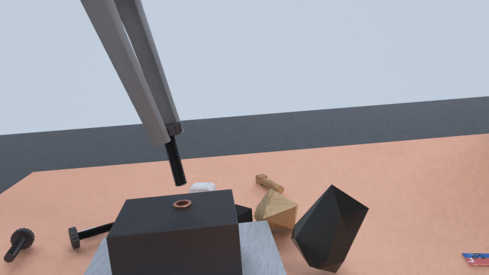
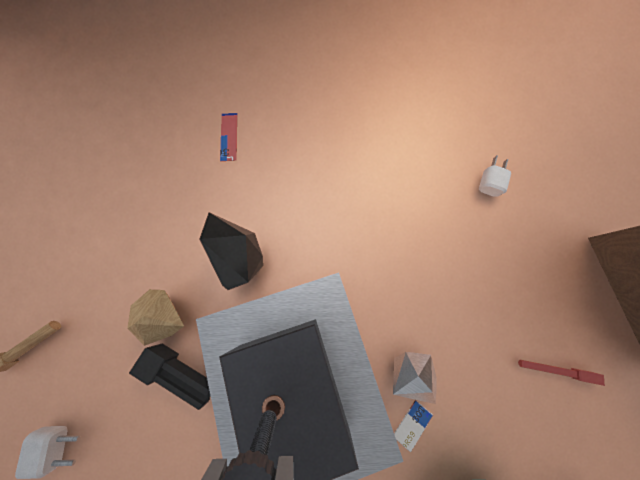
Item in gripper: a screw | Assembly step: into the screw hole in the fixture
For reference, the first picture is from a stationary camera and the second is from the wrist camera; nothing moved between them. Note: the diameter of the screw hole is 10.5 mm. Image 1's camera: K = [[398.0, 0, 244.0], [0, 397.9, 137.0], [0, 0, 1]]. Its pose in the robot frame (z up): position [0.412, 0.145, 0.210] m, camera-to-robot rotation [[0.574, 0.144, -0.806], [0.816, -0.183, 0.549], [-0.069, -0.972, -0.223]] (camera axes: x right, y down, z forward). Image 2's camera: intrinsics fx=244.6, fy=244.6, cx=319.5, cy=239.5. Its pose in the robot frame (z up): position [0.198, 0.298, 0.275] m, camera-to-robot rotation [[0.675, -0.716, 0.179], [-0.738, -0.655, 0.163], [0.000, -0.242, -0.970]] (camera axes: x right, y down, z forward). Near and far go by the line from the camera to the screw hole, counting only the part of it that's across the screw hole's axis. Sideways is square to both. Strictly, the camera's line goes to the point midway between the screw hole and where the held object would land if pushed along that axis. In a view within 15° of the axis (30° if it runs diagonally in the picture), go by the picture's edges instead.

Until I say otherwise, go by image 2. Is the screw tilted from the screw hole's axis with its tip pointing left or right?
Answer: left
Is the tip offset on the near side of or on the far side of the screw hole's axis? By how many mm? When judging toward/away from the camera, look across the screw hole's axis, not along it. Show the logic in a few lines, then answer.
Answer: Image 2: tip at x=268, y=418, screw hole at x=273, y=408
Image 1: tip at x=181, y=184, screw hole at x=182, y=203
Let g be the gap along the axis, d the offset away from image 2's camera, and s the offset to the right in image 2
s ≈ 0.1 mm
In image 2 it looks 5.2 mm out along the axis: 0.38 g + 0.92 d = 5.2
In image 1 it looks 15.3 mm out along the axis: 0.93 g + 0.27 d - 0.25 s = 15.3
Solving: g = 16.9 mm, d = -1.3 mm
So: 1.3 mm to the near side
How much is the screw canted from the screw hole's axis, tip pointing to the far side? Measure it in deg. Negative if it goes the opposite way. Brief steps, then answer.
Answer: Tip at x=268, y=418
30 mm back along its center line: x=257, y=457
If it were straight, that would be at x=256, y=446
The difference has a component of 9.1 px to the far side
At about 2.39 px/mm, that's 9.1 / 2.39 = 3.8 mm
Its tail end leans asin(3.8 / 30) = 7° that way, so its tip points to the near side
So: -7
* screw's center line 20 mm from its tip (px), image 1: x=175, y=161
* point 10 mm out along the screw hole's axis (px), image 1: x=181, y=191
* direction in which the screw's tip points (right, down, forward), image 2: [-0.02, 0.10, 1.00]
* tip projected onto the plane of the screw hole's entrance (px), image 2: x=273, y=406
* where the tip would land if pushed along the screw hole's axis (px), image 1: x=183, y=203
